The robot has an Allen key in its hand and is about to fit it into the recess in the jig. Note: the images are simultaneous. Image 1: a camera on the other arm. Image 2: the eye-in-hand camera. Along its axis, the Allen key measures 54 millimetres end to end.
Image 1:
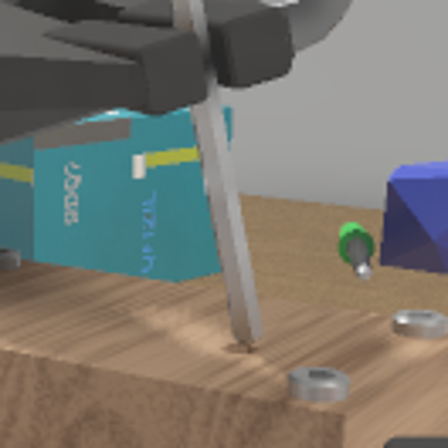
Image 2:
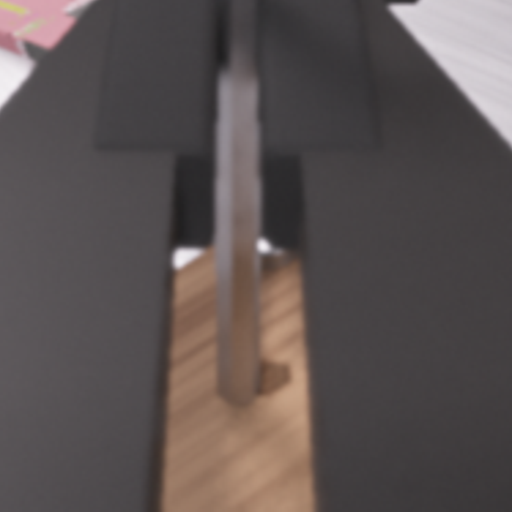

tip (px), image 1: (249, 338)
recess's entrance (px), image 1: (239, 348)
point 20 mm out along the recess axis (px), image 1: (246, 183)
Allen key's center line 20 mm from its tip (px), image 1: (219, 182)
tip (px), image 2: (238, 393)
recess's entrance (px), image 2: (267, 377)
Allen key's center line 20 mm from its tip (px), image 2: (238, 196)
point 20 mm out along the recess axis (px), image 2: (210, 186)
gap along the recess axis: 0.0005 m
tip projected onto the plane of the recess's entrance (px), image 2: (239, 398)
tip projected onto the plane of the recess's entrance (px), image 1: (249, 342)
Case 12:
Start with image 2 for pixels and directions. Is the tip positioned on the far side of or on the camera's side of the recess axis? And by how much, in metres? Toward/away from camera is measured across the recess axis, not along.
0.0014 m to the camera's side
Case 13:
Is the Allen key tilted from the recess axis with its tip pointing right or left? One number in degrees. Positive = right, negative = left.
-14
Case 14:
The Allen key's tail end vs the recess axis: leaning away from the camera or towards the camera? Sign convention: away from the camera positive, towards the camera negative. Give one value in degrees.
-3
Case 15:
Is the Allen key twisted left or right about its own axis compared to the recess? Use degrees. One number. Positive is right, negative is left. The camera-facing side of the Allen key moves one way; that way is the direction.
-19
